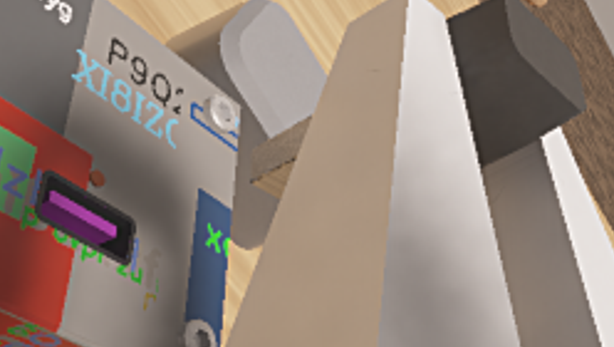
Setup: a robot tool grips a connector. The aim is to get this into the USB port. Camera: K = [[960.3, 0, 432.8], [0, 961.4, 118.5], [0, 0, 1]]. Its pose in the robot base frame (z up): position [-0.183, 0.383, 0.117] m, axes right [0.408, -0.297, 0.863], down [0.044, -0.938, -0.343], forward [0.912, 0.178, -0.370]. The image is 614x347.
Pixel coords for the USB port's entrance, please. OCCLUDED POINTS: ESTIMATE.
(88, 219)
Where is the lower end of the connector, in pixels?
(290, 189)
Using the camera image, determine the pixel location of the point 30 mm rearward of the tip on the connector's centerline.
(523, 64)
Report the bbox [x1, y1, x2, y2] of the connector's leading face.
[248, 148, 328, 228]
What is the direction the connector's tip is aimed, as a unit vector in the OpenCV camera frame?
[-0.79, 0.42, 0.44]
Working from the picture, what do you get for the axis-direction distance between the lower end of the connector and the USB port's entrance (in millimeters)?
21.8 mm
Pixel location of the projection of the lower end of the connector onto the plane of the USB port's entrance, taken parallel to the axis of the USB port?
(138, 249)
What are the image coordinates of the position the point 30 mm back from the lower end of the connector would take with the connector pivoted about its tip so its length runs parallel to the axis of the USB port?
(543, 90)
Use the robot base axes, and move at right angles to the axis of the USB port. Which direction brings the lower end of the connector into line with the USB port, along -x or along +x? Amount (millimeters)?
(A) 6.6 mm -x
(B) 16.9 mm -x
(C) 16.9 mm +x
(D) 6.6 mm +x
A
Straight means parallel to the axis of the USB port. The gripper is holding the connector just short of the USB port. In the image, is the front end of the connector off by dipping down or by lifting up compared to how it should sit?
down
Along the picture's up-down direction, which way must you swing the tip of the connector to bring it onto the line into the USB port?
Upward
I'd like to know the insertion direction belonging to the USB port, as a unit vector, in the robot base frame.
[0.00, 0.00, -1.00]
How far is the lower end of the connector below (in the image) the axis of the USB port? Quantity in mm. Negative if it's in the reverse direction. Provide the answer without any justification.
5.3
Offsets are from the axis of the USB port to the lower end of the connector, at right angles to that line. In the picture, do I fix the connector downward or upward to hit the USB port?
Fix it upward in the picture.
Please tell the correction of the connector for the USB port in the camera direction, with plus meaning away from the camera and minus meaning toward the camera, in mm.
-5.6 mm
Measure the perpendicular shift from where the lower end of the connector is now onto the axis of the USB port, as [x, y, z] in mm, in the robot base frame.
[-6.6, 4.0, 0.0]
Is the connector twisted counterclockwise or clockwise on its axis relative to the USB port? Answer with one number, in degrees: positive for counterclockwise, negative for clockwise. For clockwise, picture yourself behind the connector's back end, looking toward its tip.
0
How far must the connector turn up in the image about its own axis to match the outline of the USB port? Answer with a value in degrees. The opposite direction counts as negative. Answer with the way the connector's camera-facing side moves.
0
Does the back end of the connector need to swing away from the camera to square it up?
Yes
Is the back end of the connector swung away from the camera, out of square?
No
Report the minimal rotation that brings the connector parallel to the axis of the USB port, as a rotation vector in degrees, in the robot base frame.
[5, 5, 0]
